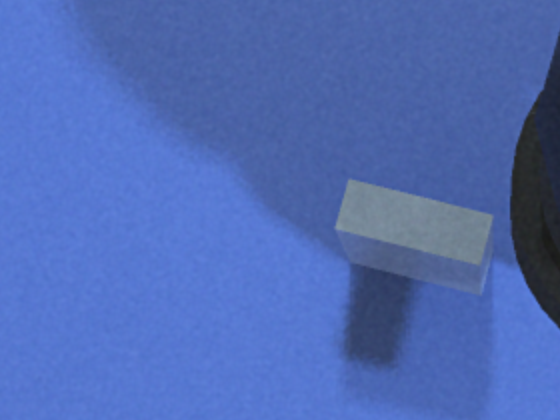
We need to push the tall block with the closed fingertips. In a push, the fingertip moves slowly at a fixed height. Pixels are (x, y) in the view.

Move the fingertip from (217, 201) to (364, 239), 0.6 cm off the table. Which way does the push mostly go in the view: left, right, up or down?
right

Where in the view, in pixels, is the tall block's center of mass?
(418, 239)

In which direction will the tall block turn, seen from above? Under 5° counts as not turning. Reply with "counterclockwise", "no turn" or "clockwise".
no turn
